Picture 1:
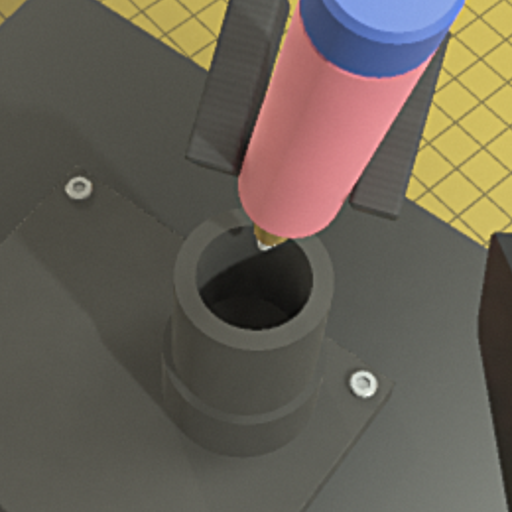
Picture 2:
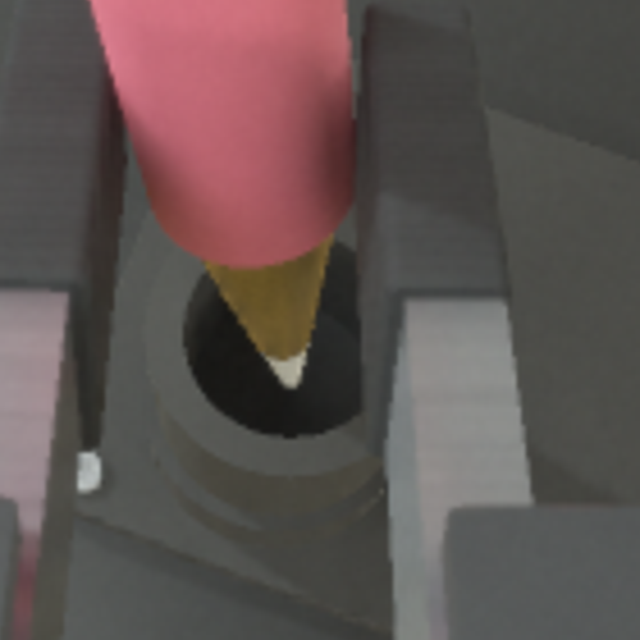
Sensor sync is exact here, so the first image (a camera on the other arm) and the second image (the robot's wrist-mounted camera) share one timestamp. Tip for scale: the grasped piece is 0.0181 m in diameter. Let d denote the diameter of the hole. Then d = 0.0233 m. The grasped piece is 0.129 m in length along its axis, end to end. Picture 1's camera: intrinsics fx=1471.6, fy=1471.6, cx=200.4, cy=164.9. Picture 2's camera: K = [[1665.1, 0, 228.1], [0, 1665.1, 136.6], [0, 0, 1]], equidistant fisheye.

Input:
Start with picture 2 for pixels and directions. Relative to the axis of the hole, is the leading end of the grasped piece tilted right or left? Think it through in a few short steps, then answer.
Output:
Leading end at (290, 379)
50 mm back along its center line: (241, 114)
If it were straight, that would be at (314, 243)
The difference has a component of 71.1 px left
At about 12.75 px/mm, that's 71.1 / 12.75 = 5.6 mm
Its tail end leans asin(5.6 / 50) = 6° that way, so its leading end points right
=> right
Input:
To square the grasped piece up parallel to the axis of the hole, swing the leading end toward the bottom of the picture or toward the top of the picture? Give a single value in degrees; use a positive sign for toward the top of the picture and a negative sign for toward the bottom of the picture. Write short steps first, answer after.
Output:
Leading end at (290, 379)
50 mm back along its center line: (241, 114)
If it were straight, that would be at (314, 243)
The difference has a component of 135.7 px toward the top of the picture
At about 12.07 px/mm, that's 135.7 / 12.07 = 11.2 mm
Its tail end leans asin(11.2 / 50) = 13° that way, so its leading end points toward the bottom of the picture
=> +13
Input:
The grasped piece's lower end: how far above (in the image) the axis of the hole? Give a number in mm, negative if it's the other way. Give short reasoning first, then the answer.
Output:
Leading end at (290, 379), hole at (290, 332)
Gap along the axis ≈ 2.8 mm
Pushed straight in, it lands at (289, 384)
Its miss has a component of 52.2 px toward the bottom of the picture
Scale that way ≈ 9.03 px/mm
Offset = 52.2 / 9.03 = 5.8 mm
=> -5.8
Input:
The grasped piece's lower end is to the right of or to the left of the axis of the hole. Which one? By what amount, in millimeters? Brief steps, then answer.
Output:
Leading end at (290, 379), hole at (290, 332)
Gap along the axis ≈ 2.8 mm
Pushed straight in, it lands at (289, 384)
Its miss has a component of 1.2 px left
Scale that way ≈ 9.27 px/mm
Offset = 1.2 / 9.27 = 0.1 mm
=> 0.1 mm left
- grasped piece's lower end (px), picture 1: (263, 245)
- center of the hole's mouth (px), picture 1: (254, 276)
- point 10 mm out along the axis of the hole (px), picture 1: (257, 252)
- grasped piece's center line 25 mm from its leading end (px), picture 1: (279, 211)
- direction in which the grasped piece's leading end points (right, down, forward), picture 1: [-0.07, 0.30, 0.95]
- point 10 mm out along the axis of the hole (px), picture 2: (294, 309)
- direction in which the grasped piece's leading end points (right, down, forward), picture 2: [0.11, 0.55, 0.83]
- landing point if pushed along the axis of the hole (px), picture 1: (262, 252)
